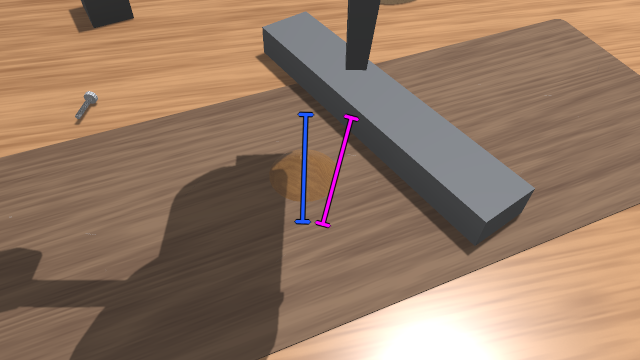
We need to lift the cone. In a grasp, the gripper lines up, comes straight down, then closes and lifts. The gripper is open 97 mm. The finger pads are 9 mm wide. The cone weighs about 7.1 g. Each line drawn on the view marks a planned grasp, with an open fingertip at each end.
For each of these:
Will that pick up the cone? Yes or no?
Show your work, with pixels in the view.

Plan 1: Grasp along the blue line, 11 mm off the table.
Open fingertips: [302, 221] and [305, 114]
Way in: clear.
The fingers overlap it by 7 mm from their tips.
They meet a corner or a slope.
That's too steep for friction to hold.
Answer: No
